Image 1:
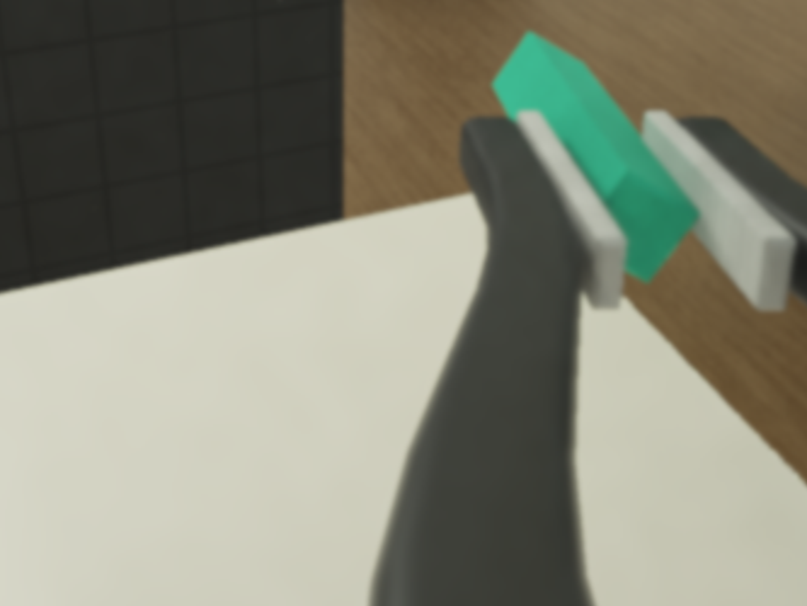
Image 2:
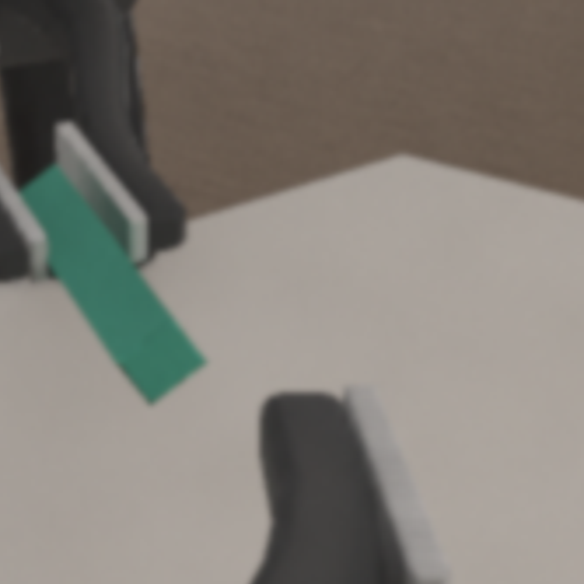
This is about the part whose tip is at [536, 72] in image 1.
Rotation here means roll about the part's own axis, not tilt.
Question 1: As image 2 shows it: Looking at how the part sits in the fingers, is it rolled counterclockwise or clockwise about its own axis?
counterclockwise
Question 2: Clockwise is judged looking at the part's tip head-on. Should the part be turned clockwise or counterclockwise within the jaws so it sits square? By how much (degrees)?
30.7 deg clockwise
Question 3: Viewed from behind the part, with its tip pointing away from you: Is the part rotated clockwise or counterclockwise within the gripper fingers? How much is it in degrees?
30.7 deg clockwise
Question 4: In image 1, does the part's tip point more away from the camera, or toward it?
away
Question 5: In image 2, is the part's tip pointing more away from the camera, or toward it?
toward
